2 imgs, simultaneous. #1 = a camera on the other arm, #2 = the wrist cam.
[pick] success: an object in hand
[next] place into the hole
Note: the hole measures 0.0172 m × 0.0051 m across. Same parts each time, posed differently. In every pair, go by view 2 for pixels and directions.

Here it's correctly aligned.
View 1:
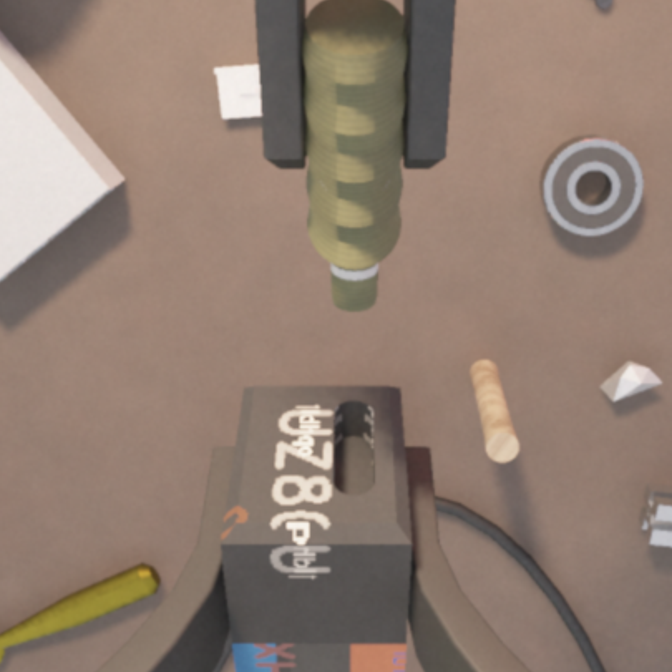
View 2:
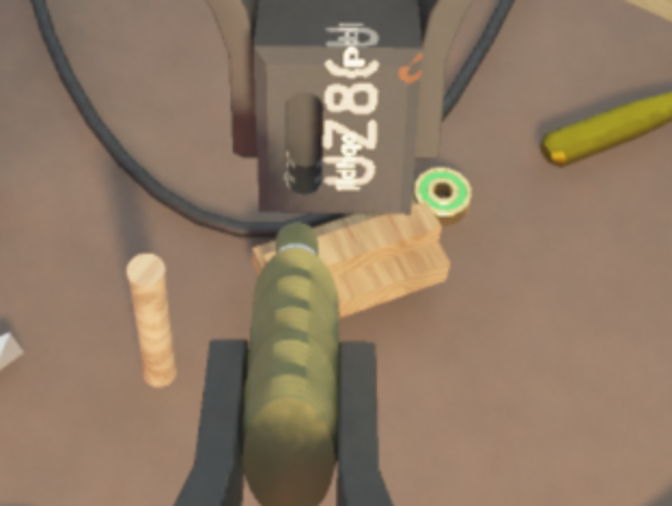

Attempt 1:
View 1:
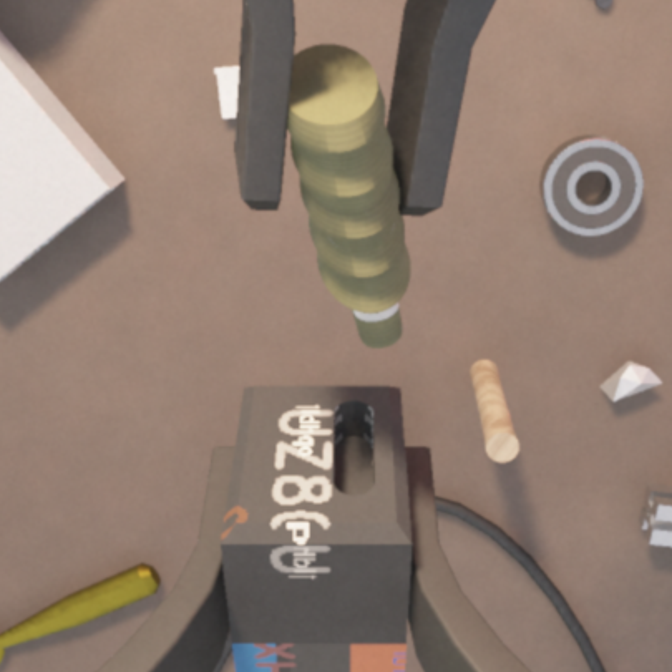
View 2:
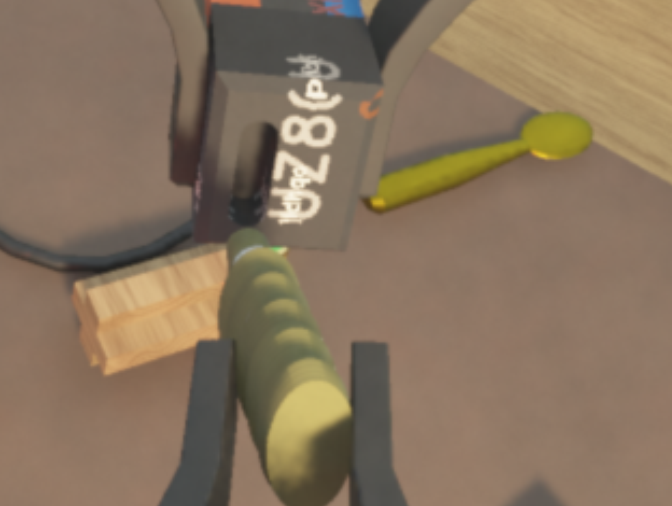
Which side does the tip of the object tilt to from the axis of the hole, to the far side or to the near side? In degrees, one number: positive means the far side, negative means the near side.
2

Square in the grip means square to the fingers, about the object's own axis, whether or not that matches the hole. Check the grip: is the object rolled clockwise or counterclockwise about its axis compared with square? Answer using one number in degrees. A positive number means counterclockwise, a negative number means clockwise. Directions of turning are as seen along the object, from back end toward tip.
1

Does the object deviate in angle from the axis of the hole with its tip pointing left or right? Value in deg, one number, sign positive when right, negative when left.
-10

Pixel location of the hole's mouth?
(253, 175)

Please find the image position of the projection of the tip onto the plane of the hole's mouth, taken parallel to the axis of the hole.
(237, 178)

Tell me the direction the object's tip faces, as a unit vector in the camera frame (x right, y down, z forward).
[-0.28, -0.52, 0.81]
